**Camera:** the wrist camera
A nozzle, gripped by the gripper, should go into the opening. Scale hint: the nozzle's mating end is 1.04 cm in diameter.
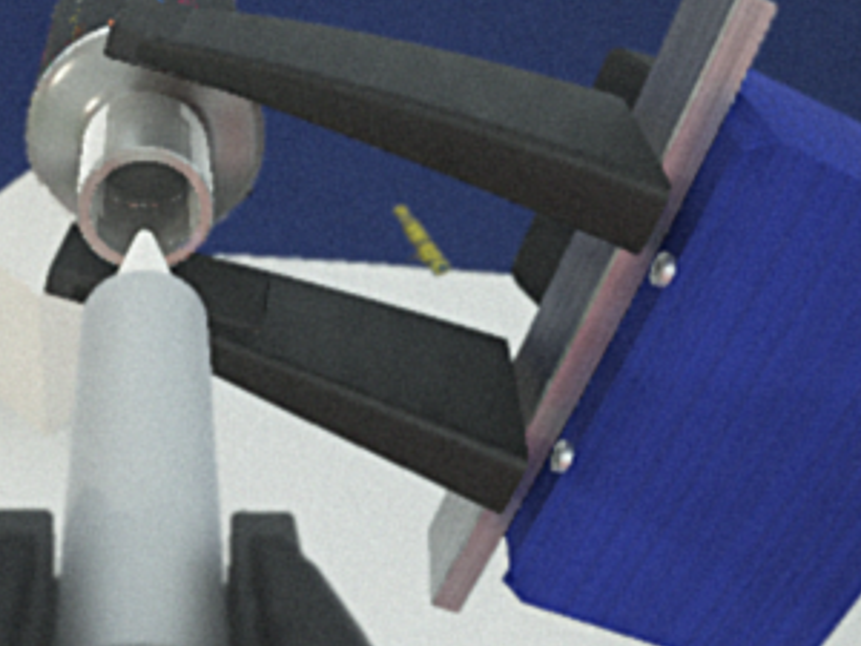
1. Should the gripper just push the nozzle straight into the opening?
Yes. It's lined up and straight, so slide it straight in.
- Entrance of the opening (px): [144, 211]
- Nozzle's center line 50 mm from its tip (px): [142, 465]
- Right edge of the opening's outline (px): [200, 211]
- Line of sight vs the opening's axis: 24 deg
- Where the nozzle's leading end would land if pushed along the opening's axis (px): [144, 211]
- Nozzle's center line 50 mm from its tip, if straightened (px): [142, 465]
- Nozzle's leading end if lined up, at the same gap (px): [144, 238]
